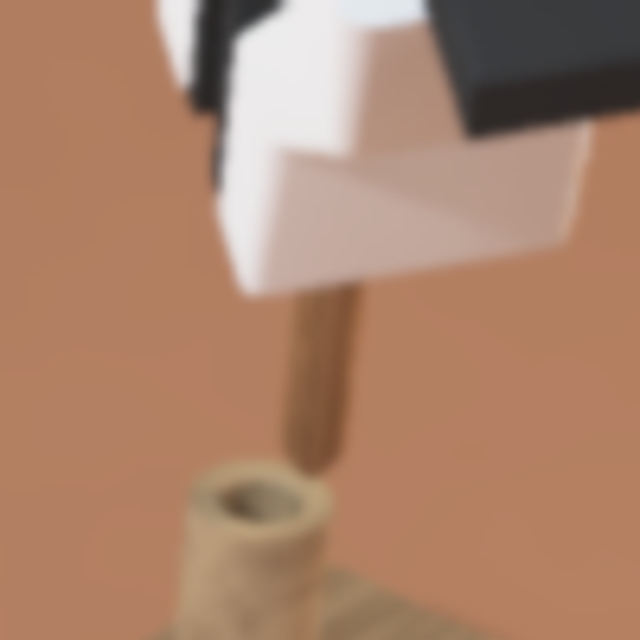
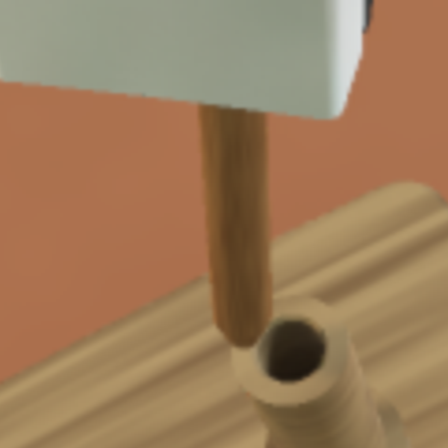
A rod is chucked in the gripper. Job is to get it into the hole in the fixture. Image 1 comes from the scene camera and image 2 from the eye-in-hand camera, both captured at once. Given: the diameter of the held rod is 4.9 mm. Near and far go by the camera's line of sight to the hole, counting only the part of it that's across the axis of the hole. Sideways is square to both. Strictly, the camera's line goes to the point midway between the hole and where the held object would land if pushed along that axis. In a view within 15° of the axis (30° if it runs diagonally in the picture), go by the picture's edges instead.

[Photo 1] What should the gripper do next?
Tilt the rod's upper end 19.8° farther from the camera, pivoting on its tip. Move the rod 3.2 mm left and 1.4 mm closer to the camera. Then guide it straight in.

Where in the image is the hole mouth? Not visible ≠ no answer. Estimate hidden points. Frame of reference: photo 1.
(260, 498)

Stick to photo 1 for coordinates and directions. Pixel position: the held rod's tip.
(310, 464)

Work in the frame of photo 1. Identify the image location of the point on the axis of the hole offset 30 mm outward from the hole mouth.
(300, 125)

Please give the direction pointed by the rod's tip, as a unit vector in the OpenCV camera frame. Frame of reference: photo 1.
[0.06, 0.51, 0.86]

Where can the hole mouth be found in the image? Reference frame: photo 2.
(289, 349)

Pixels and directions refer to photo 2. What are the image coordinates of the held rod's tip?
(243, 337)

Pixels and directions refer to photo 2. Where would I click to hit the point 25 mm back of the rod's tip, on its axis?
(232, 109)

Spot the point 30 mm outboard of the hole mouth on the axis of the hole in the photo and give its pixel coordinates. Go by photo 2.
(206, 177)

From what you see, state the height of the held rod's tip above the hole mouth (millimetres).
2.3 mm

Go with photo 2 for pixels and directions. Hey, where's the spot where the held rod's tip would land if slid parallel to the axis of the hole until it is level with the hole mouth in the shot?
(249, 348)

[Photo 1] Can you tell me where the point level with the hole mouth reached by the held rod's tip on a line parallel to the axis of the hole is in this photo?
(307, 492)
